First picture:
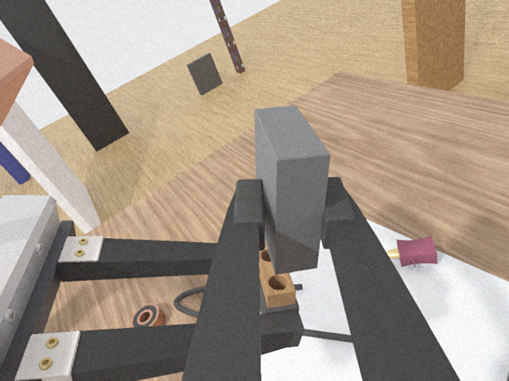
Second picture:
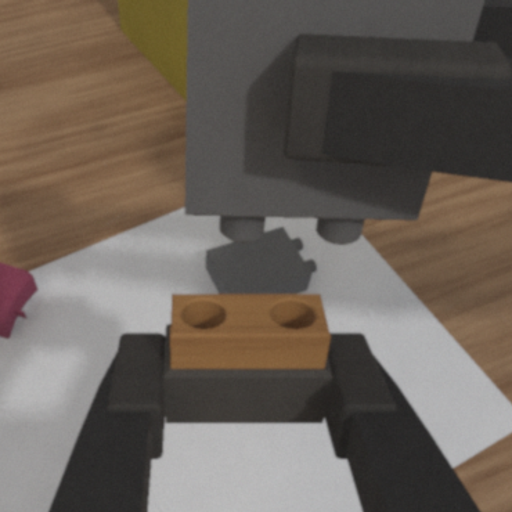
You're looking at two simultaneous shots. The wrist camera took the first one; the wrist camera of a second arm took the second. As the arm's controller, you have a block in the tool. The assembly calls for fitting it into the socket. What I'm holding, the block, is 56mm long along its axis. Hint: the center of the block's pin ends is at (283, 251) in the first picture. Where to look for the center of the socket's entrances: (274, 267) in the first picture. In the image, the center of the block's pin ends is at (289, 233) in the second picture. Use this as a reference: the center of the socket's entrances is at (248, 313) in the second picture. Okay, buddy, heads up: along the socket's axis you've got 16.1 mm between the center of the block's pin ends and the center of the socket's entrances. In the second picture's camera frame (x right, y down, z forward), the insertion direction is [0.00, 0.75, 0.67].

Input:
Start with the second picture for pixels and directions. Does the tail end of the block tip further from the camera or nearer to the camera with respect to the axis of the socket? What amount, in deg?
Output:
0°
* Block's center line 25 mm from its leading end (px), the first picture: (285, 204)
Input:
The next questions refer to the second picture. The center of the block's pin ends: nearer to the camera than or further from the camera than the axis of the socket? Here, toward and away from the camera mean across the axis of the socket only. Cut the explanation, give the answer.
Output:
Further
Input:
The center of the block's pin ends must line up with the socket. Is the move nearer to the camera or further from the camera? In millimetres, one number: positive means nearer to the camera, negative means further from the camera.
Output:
3.5
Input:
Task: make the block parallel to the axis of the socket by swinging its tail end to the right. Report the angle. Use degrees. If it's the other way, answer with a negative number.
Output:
-1
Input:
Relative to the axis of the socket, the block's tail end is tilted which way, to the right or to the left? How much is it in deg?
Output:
1° right
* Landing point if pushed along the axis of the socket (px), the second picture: (280, 304)
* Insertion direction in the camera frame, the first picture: [0.03, 0.82, 0.57]
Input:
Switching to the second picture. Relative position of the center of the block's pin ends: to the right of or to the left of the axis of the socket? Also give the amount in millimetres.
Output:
6.0 mm right
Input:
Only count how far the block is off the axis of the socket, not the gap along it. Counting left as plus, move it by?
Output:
6.0 mm
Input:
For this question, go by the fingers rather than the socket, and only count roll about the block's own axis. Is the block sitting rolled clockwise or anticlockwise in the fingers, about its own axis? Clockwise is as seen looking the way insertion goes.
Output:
Anticlockwise
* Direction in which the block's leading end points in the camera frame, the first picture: [0.02, 0.81, 0.59]
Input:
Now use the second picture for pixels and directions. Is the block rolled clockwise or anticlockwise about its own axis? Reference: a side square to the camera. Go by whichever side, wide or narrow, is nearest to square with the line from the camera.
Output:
Anticlockwise
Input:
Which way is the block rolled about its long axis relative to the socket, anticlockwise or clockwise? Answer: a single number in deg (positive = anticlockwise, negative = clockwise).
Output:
0
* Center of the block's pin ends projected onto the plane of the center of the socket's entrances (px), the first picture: (283, 277)
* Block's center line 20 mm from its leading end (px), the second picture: (306, 122)
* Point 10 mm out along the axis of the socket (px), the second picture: (251, 270)
